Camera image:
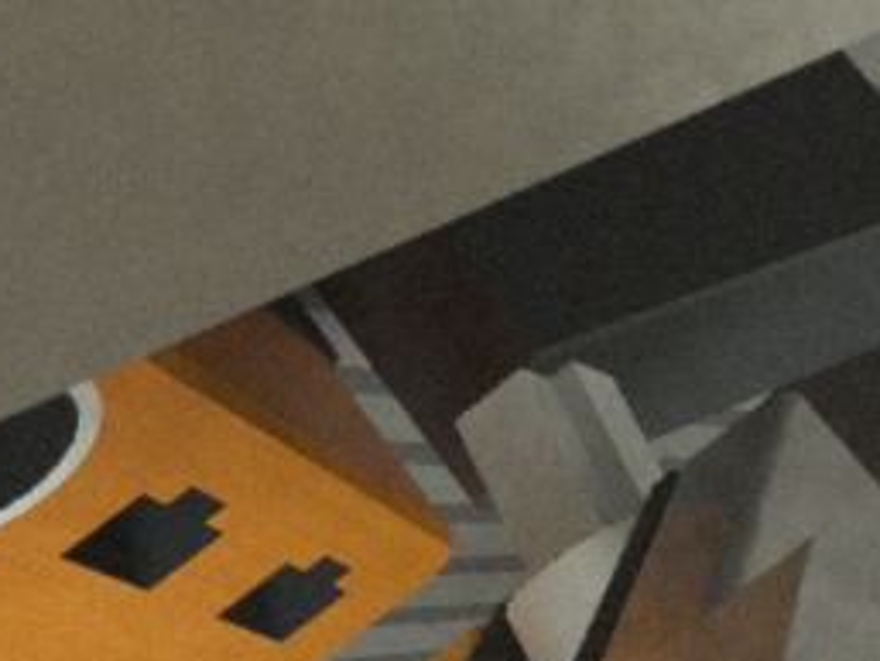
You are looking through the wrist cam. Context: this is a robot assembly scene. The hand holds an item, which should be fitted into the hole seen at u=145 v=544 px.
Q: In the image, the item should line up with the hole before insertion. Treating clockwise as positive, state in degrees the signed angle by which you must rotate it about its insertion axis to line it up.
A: +17°

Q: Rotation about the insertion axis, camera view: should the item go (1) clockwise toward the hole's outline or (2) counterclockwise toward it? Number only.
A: 1

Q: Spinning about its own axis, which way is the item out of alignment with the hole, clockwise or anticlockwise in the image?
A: It's out anticlockwise.

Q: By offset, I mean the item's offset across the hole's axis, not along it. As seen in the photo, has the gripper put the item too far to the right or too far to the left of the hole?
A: It has put it too far to the right.

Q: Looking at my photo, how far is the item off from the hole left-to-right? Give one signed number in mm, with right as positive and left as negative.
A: +28.2 mm

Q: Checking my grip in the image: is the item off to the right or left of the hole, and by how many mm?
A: Right, 28.2 mm

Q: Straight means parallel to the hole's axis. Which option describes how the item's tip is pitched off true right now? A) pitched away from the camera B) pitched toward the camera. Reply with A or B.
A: A

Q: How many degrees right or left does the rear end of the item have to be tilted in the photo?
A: 10° right.

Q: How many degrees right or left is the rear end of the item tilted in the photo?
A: 10° left.
